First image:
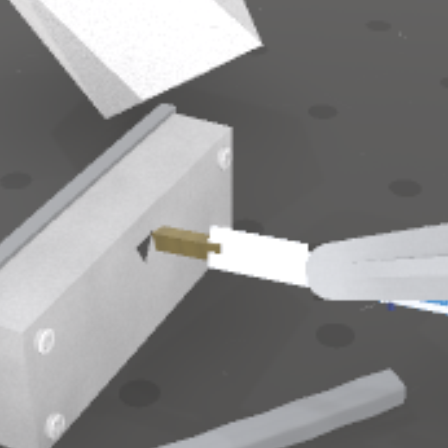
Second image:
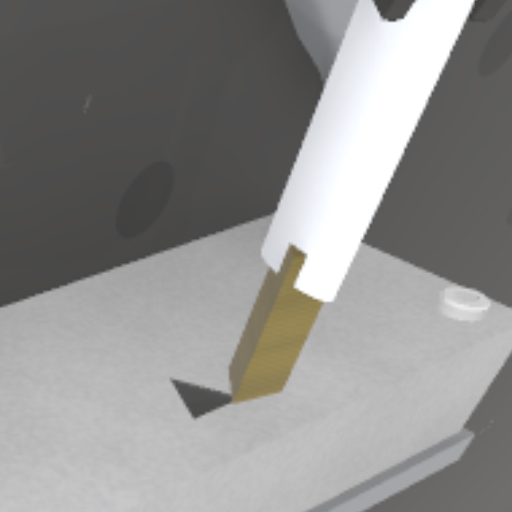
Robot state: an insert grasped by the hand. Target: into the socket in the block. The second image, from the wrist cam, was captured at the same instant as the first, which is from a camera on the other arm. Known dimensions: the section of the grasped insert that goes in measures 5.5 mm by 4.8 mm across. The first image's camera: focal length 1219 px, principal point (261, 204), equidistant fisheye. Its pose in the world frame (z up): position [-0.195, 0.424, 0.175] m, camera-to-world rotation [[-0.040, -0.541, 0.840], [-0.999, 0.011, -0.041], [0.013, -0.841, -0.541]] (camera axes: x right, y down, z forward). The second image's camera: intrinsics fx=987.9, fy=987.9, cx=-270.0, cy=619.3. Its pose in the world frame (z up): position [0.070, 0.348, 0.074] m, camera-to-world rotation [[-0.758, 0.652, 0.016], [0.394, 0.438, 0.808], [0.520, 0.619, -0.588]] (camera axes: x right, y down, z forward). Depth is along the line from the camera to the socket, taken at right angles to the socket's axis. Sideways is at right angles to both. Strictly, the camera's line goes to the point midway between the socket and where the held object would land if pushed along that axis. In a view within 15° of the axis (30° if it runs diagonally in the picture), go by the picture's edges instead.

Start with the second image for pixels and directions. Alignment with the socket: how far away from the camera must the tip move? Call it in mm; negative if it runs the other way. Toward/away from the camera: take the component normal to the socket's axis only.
+1.7
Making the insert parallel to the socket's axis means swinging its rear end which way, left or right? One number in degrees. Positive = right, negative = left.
+1
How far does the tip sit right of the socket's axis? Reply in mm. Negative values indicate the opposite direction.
+3.6
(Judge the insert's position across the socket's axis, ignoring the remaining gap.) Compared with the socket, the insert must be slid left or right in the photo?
Left
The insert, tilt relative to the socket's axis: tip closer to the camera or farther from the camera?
farther
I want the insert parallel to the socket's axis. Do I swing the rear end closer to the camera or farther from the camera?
farther
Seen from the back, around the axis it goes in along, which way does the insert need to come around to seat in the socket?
Counterclockwise
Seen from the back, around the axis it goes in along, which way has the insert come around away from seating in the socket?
Clockwise
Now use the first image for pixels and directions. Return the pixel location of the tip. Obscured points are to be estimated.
(156, 236)
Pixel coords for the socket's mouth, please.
(144, 247)
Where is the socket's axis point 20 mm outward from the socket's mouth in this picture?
(227, 271)
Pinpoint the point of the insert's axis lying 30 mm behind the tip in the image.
(290, 262)
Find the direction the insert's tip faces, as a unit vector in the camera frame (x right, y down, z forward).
[-0.94, -0.17, 0.30]
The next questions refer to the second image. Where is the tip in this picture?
(246, 389)
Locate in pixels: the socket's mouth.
(202, 397)
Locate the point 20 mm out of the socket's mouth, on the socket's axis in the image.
(281, 203)
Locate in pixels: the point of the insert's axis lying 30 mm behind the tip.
(387, 60)
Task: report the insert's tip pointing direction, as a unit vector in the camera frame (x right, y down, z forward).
[0.05, 0.63, 0.77]
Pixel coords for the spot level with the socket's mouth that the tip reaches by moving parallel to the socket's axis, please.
(234, 416)
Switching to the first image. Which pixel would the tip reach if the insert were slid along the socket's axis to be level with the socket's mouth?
(143, 232)
